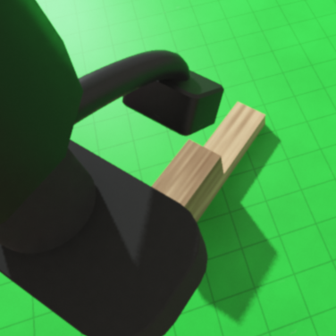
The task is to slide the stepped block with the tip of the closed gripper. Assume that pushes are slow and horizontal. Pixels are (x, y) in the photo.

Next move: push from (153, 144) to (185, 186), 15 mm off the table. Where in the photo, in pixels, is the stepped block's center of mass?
(201, 173)

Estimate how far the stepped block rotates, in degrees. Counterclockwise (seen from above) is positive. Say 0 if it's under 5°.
13
